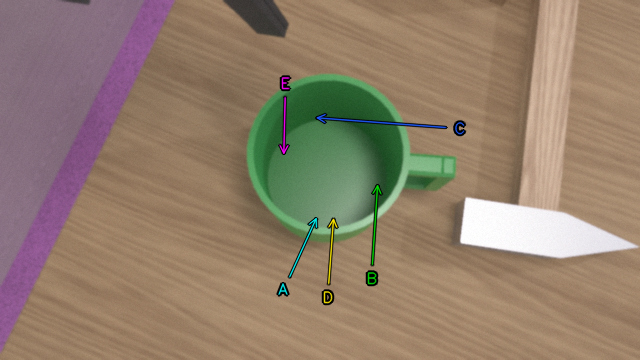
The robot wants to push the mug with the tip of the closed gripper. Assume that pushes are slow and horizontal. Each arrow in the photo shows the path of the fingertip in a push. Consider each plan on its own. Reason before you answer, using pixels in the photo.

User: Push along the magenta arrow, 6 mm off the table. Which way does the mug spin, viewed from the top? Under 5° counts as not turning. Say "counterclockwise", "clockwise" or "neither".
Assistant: Center of mass: (336, 169)
Path: (285, 97) to (283, 153)
Looking along the push, its line passes 35 mm right of the center of mass.
Pushing on the right turns it counterclockwise.
Answer: counterclockwise

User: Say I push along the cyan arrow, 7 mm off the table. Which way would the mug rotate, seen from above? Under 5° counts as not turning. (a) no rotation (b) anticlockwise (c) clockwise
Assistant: Center of mass: (336, 169)
Path: (289, 276) to (316, 218)
Looking along the push, its line passes 1 mm left of the center of mass.
That leaves almost no lever to turn it.
Answer: a
